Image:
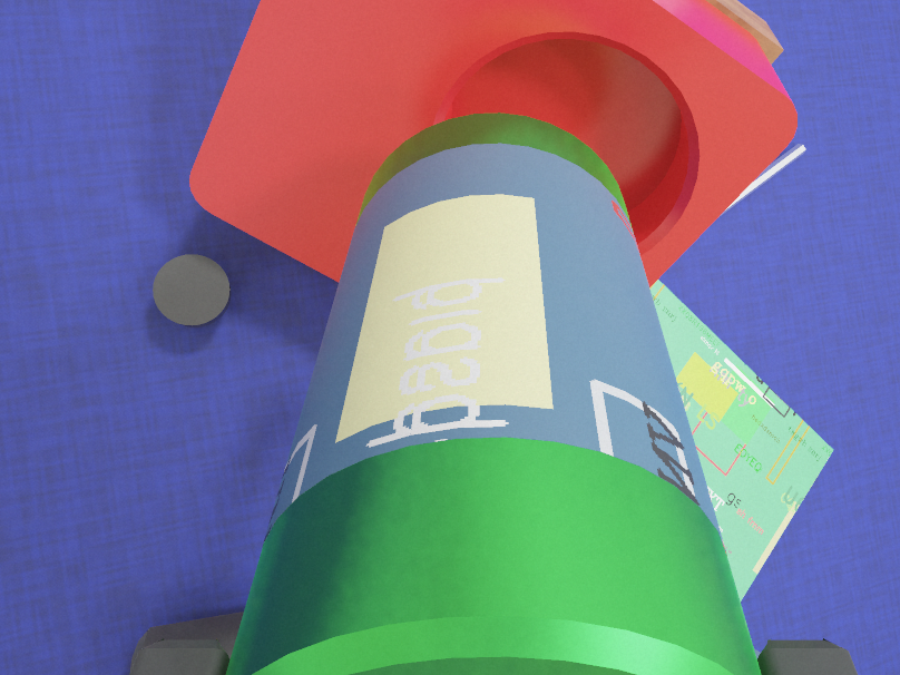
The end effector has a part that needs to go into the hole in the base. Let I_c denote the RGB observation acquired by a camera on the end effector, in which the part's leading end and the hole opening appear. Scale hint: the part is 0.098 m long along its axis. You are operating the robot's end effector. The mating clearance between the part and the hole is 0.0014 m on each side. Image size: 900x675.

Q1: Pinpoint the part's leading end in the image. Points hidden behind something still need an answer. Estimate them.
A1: x=493, y=233

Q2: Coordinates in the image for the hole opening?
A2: x=561, y=167

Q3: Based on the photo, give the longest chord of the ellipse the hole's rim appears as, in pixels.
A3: 252

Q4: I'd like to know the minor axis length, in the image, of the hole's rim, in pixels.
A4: 227

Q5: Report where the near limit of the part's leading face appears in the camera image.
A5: x=506, y=119

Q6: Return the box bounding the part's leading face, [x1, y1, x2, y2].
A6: [371, 119, 615, 328]

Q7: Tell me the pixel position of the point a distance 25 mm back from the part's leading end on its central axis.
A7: x=493, y=310

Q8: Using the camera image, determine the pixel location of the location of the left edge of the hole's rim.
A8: x=438, y=150

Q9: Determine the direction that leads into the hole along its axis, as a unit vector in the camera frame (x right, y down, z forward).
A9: [0.11, -0.58, 0.81]

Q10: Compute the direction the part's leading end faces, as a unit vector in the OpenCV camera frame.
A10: [0.00, -0.59, 0.81]

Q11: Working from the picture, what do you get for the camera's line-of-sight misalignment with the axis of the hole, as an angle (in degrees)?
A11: 27

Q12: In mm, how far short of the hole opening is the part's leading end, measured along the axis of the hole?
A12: 23.9 mm

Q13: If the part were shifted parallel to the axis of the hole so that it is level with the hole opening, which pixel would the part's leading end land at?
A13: x=505, y=178

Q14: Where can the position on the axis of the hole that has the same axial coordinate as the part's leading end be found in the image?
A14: x=557, y=222

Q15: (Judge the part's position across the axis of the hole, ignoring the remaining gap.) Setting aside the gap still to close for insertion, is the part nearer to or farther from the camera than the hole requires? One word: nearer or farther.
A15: farther

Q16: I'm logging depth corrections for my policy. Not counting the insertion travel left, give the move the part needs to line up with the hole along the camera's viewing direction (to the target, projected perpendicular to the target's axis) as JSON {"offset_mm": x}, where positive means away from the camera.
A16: {"offset_mm": -4.5}

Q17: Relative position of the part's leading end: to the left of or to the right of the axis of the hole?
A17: Left

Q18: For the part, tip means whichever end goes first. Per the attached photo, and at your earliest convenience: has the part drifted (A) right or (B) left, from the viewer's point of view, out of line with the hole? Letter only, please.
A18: B

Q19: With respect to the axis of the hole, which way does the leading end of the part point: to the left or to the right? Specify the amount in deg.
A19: 6° left

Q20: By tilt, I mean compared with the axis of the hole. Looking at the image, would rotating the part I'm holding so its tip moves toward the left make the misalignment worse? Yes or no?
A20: Yes
